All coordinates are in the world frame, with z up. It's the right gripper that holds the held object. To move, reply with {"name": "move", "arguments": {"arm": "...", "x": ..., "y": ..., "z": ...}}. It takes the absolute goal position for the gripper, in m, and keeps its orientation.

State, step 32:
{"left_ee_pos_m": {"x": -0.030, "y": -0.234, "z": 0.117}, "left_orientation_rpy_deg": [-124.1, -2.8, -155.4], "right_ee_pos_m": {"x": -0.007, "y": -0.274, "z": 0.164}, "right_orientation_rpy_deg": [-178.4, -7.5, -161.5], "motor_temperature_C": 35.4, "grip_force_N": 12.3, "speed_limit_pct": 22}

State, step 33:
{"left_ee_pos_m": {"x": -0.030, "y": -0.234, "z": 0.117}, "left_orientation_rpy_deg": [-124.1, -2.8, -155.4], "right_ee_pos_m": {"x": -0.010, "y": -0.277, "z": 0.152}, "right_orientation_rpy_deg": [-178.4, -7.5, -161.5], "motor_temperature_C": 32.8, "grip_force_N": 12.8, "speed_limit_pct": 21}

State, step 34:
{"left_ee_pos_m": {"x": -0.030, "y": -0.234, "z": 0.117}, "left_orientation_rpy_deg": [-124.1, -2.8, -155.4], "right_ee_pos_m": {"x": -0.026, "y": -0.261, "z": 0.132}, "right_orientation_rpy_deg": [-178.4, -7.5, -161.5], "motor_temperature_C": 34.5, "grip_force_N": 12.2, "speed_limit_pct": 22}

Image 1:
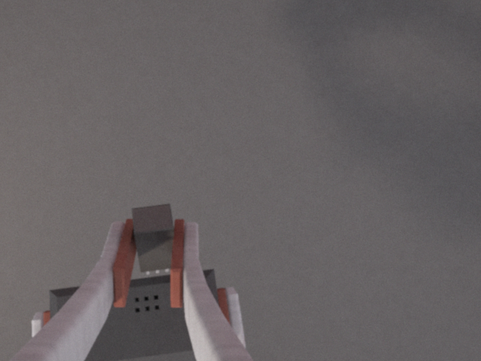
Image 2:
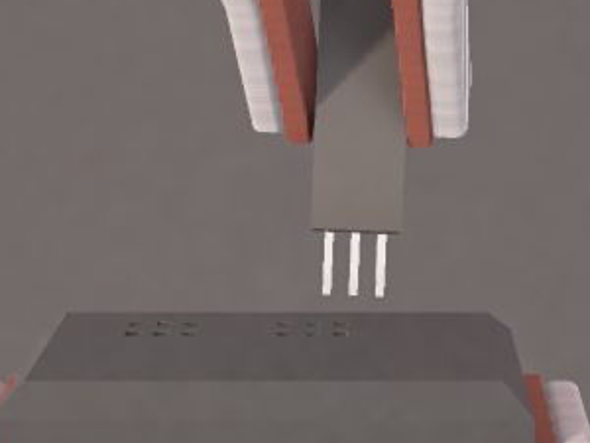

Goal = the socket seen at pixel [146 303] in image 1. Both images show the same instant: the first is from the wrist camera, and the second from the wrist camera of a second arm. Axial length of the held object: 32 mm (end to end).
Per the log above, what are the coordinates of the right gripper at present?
{"x": -0.026, "y": -0.261, "z": 0.132}
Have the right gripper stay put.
{"name": "move", "arguments": {"arm": "right", "x": -0.026, "y": -0.261, "z": 0.132}}
